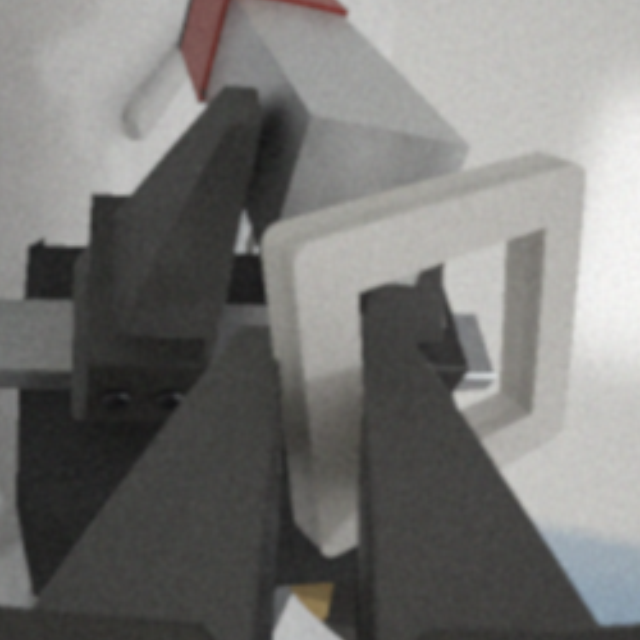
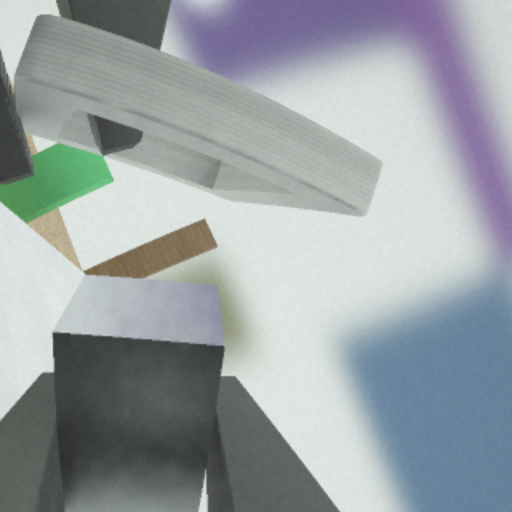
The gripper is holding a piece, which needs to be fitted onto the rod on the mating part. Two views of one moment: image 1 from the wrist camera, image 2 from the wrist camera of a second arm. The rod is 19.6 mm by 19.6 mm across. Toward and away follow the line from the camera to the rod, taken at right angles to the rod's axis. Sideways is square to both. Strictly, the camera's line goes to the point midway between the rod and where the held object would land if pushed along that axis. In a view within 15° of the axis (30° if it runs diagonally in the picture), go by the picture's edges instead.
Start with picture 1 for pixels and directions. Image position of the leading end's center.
(422, 338)
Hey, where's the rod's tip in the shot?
(367, 207)
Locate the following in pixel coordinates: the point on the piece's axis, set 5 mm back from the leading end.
(455, 359)
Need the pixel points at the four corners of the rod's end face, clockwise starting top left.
(311, 115), (470, 146), (413, 285), (264, 269)
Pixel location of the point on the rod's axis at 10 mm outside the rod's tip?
(395, 253)
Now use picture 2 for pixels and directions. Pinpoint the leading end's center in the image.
(160, 157)
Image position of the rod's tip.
(145, 304)
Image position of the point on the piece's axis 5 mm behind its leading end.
(174, 116)
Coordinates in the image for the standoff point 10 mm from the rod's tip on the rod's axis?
(149, 229)
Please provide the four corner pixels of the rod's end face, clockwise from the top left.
(84, 274), (217, 285), (225, 346), (52, 331)
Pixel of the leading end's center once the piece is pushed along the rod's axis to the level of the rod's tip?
(150, 317)
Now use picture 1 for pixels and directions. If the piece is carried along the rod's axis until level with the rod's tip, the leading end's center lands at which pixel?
(365, 236)
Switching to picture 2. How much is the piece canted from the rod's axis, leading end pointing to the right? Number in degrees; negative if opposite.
-15
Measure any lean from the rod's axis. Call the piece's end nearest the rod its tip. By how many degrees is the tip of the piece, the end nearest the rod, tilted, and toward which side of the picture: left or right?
15° to the left
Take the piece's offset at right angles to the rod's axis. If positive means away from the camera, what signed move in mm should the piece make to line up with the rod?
+4.0 mm
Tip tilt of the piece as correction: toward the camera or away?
As correction, the tip should be tilted 15° away from the camera.
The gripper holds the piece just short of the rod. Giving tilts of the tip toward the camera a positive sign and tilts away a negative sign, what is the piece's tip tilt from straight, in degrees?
+15°
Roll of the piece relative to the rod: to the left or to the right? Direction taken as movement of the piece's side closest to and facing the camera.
Right
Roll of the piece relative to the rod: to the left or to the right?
Right
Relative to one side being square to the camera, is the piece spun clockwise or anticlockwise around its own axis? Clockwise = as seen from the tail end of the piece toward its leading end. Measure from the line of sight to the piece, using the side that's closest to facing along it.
Anticlockwise
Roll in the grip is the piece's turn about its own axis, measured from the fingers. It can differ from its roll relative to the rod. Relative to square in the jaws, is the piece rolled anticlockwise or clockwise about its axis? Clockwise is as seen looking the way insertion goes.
Anticlockwise
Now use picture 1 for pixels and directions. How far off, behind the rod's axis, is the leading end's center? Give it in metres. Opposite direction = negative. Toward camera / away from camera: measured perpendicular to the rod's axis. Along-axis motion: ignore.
0.0035
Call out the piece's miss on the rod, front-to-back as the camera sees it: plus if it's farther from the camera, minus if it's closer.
+3.5 mm
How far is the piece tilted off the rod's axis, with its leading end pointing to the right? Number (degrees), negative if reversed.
-20
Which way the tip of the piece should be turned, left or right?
It should be turned to the right.
